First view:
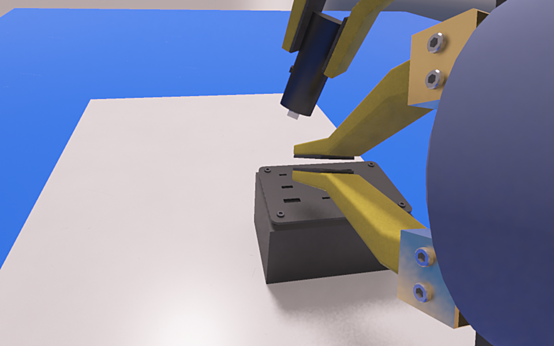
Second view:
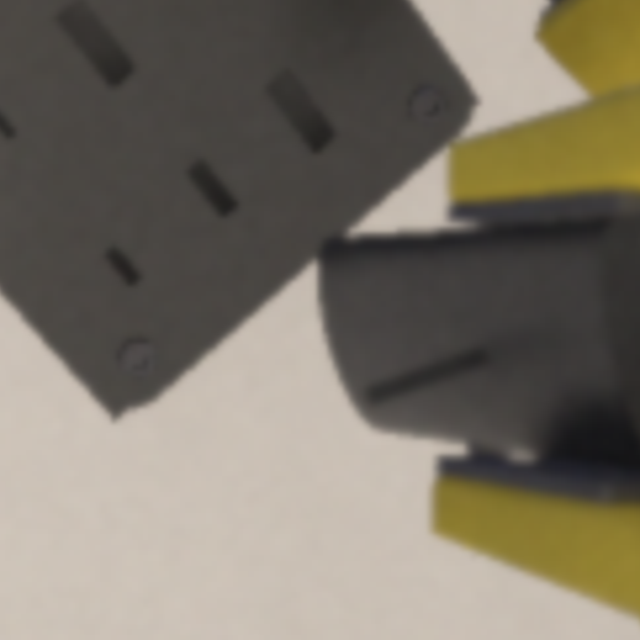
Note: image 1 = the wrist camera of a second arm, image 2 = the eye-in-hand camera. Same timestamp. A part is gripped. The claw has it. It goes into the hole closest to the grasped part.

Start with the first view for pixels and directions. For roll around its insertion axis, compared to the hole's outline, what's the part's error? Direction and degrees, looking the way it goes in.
Clockwise 26°

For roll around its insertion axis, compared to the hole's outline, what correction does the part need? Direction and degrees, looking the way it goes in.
Counterclockwise 26°

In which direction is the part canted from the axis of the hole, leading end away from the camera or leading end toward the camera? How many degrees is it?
away, 8°

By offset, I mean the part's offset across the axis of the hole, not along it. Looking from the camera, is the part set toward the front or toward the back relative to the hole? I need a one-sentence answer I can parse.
It is set toward the back.

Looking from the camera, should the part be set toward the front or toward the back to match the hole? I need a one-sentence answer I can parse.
It should be set toward the front.

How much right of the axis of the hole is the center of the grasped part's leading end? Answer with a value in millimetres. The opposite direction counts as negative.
-1.2

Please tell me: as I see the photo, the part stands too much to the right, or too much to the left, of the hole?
Too much to the left

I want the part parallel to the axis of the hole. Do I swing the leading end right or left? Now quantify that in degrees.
right, 14°

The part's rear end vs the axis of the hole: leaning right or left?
right
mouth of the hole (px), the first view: (287, 186)
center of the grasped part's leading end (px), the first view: (292, 117)
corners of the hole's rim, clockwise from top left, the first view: (281, 186), (292, 185), (293, 187), (281, 188)
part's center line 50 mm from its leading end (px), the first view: (329, 24)
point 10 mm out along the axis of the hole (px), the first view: (288, 173)
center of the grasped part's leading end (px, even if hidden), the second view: (336, 333)
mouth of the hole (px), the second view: (212, 188)
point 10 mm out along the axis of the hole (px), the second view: (242, 211)
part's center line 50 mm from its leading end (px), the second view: (633, 347)
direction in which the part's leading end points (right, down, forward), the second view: [-0.38, -0.04, 0.92]
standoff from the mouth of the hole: 43.8 mm
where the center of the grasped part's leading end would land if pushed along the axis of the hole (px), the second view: (187, 212)
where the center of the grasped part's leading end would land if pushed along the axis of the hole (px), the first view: (285, 183)

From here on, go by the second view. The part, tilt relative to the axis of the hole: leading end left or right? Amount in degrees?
left, 2°

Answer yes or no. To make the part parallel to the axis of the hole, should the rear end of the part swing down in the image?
yes

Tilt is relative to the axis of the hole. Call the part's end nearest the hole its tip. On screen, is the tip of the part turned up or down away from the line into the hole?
down
